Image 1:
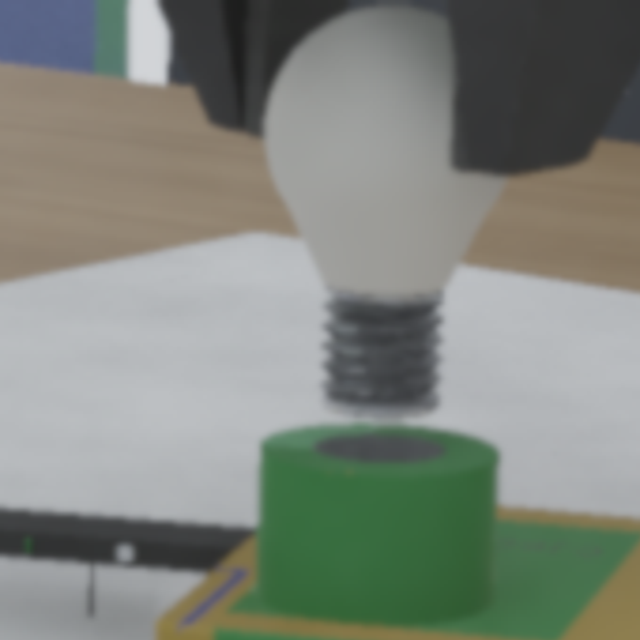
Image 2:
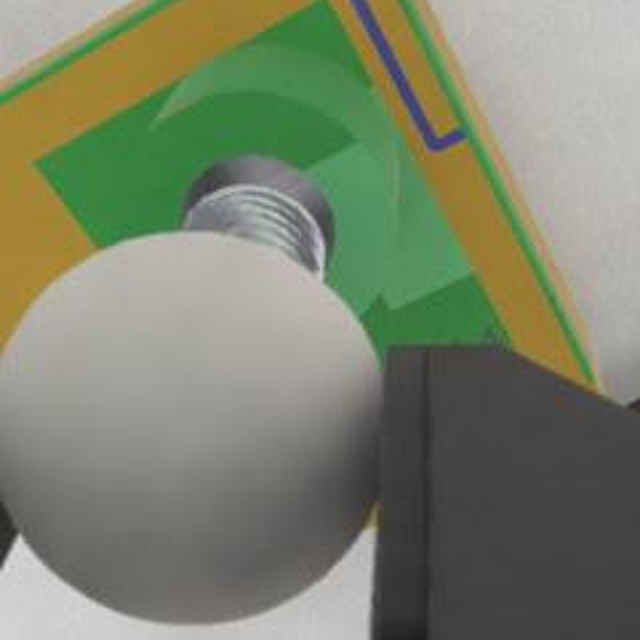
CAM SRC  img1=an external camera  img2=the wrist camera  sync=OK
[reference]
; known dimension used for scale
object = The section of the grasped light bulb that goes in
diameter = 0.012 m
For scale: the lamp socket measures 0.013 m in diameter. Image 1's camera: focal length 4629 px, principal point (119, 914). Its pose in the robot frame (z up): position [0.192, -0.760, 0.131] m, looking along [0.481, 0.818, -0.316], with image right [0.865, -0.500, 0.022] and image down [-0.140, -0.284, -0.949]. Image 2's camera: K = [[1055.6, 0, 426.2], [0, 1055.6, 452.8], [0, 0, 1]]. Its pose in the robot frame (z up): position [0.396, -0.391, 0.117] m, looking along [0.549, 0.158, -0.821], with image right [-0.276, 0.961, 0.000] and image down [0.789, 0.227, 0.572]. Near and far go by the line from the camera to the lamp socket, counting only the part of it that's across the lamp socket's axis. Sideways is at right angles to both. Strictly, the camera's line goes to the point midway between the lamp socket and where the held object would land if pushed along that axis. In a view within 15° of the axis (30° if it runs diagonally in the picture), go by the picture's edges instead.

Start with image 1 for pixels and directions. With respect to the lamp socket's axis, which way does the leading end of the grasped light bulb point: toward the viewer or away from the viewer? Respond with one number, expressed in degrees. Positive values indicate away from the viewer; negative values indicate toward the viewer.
0

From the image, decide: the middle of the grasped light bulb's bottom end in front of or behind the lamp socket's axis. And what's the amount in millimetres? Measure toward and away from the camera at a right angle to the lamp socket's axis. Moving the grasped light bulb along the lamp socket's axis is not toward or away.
0.2 mm behind
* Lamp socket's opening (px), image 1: (379, 448)
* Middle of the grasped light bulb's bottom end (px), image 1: (379, 407)
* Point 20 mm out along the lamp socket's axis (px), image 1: (387, 241)
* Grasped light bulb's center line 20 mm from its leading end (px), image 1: (387, 199)
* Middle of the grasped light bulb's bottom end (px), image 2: (255, 250)
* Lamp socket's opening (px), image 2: (258, 230)
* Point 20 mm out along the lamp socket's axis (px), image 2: (220, 346)
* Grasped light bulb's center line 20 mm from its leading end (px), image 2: (214, 376)
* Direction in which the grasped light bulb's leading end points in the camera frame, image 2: [0.00, -0.57, 0.82]
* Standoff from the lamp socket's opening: 4.0 mm
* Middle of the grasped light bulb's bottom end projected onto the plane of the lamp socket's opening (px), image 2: (261, 231)
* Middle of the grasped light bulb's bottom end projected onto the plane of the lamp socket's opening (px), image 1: (377, 447)
